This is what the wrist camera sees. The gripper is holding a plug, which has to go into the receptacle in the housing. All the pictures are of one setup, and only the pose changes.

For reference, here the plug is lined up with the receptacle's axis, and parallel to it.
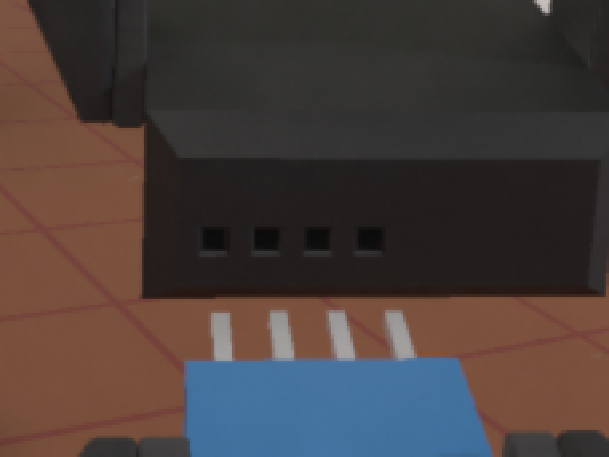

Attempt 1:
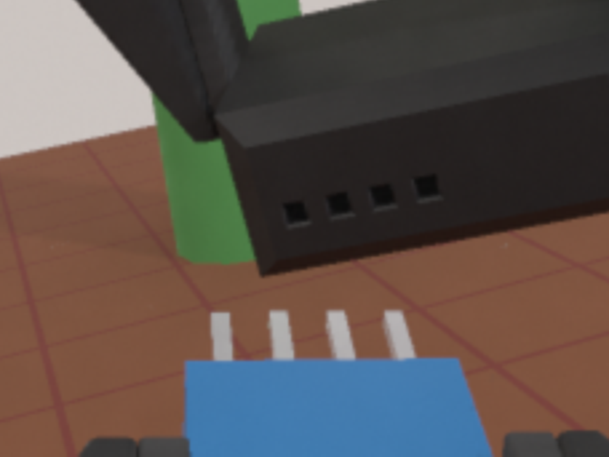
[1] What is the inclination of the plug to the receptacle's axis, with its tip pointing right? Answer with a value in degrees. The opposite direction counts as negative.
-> -13
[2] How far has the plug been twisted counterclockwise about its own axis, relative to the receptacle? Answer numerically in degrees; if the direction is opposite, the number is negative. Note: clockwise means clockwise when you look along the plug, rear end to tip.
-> -18
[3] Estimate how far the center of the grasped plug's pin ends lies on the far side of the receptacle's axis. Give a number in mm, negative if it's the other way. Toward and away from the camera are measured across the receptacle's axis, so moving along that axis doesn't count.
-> -2.2
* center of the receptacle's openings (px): (360, 201)

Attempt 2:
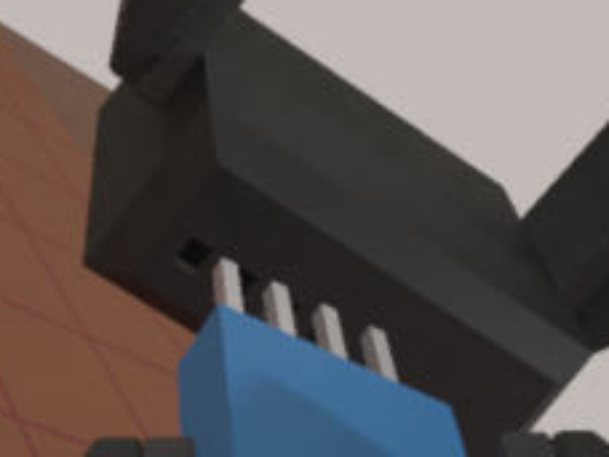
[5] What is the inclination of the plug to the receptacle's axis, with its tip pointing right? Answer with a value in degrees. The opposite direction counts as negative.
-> 0
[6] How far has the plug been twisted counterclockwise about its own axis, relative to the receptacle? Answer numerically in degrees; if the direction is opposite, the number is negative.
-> +6
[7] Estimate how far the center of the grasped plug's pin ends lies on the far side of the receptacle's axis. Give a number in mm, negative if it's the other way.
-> -2.8
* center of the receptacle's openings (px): (259, 297)

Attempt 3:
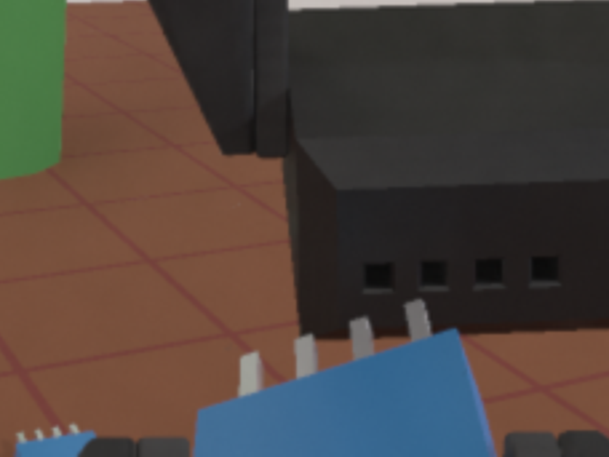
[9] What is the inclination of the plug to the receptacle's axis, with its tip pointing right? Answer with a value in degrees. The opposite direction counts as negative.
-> +2
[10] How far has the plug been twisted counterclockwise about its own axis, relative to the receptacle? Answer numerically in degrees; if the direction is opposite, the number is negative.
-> +18
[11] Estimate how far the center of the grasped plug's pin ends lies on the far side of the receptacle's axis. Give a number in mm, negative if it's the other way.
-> +0.5
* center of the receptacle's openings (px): (461, 274)

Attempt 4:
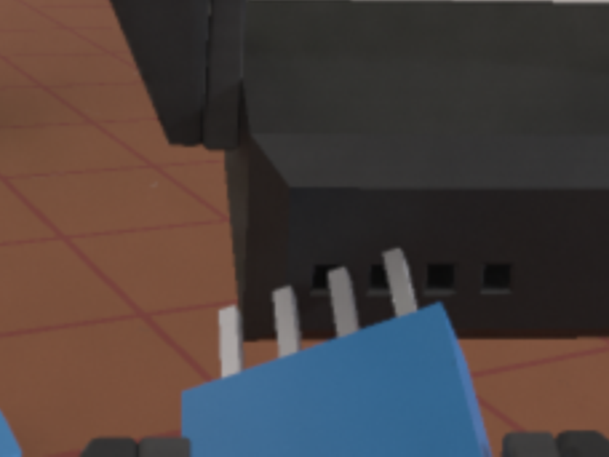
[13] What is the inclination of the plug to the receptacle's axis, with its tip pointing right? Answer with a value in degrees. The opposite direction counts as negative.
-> +3
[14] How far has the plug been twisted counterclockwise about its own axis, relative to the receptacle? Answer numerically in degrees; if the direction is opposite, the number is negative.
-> +24
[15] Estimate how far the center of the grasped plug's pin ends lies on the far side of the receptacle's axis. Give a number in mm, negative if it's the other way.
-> -1.8
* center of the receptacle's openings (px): (412, 279)

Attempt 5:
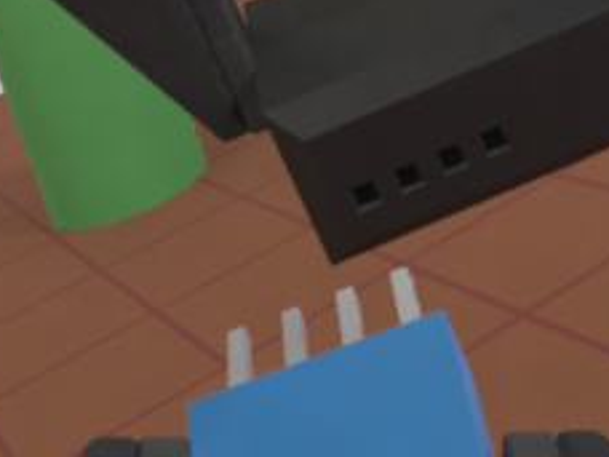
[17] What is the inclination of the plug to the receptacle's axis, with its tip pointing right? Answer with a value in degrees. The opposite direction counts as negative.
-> +3
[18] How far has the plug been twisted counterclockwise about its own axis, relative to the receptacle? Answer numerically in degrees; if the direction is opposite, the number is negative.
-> -1
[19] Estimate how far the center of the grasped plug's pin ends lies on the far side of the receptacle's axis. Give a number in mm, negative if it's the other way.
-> -3.7
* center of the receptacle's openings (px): (430, 168)

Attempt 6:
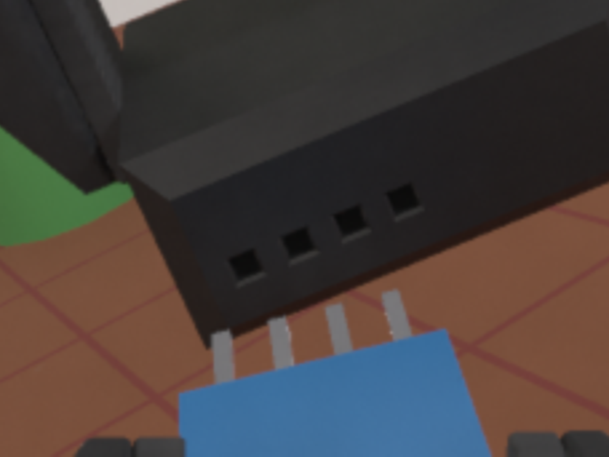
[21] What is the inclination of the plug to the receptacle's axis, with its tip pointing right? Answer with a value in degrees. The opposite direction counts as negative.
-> +1
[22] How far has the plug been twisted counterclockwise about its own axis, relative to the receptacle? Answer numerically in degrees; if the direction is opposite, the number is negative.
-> -9
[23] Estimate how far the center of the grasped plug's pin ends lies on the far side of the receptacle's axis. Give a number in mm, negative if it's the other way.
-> +4.2
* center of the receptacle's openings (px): (324, 234)

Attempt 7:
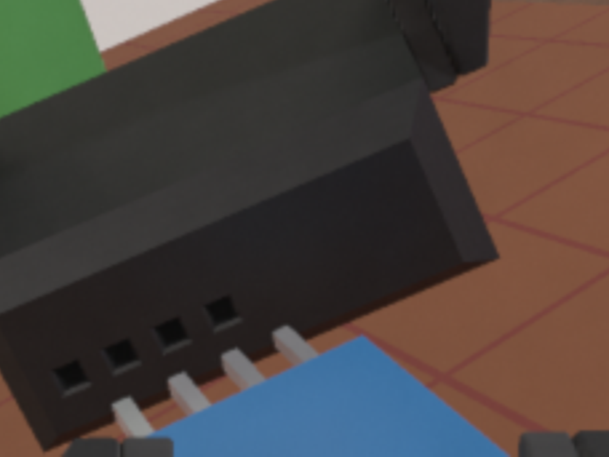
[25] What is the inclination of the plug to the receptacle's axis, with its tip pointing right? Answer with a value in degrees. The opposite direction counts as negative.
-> -21
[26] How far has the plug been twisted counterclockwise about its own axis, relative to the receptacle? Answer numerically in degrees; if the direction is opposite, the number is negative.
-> -13
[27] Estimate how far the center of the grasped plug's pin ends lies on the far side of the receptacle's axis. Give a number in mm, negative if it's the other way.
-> -1.6
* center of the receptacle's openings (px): (146, 345)
